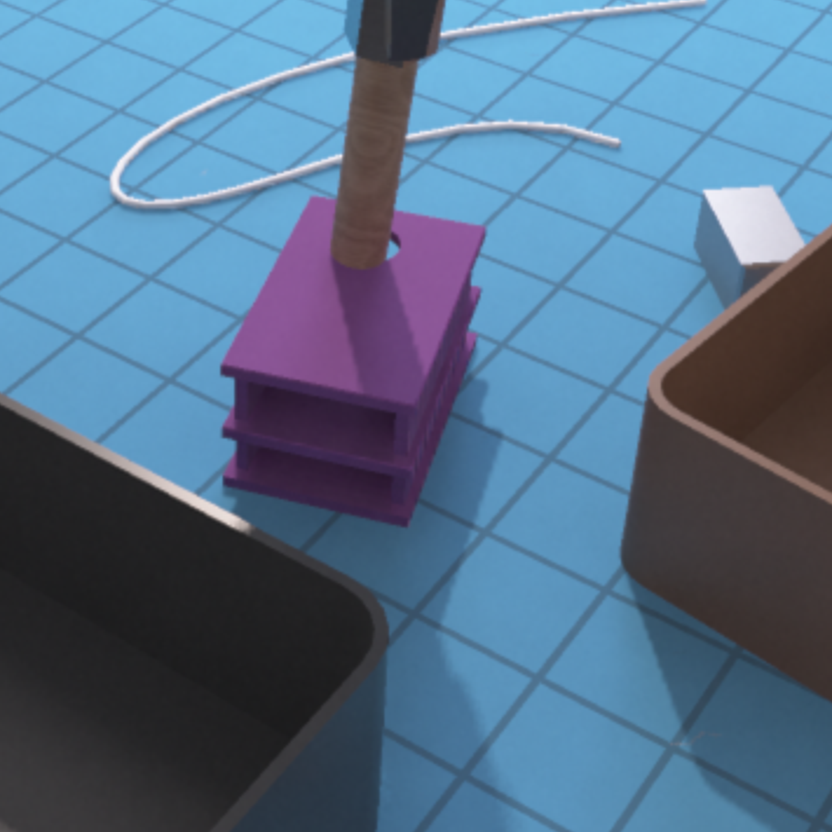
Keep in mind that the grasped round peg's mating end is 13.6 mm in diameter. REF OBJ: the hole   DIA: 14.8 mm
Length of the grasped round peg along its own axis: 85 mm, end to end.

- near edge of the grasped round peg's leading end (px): (357, 268)
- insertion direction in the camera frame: [0.02, 0.79, 0.62]
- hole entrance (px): (369, 243)
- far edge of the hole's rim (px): (370, 225)
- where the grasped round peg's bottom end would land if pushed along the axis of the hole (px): (358, 253)
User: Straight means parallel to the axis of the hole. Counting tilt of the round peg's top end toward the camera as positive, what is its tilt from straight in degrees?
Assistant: 2°
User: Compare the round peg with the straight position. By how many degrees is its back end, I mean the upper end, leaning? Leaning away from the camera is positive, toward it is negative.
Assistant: -2°
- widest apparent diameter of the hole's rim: 62 px
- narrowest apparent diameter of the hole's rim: 37 px
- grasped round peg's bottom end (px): (358, 250)
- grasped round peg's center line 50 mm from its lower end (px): (385, 71)
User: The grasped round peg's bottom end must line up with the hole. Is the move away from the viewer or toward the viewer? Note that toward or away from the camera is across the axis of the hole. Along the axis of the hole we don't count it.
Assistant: away
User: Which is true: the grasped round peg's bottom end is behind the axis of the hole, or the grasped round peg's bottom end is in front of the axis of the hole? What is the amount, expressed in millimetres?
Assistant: in front, 4.3 mm
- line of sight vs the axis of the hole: 54°
